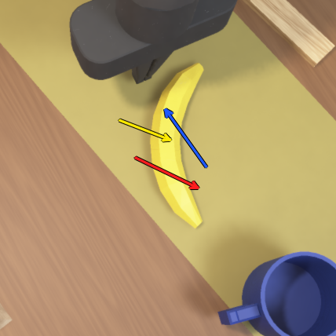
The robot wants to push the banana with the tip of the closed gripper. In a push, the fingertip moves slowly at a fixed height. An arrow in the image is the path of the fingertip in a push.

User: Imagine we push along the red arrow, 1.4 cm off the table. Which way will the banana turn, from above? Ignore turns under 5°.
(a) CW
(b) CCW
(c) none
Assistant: b

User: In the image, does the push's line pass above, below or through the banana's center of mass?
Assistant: Below it

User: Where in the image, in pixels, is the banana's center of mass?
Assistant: (173, 141)

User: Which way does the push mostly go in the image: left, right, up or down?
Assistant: right

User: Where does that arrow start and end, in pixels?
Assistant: From (135, 157) to (197, 187)
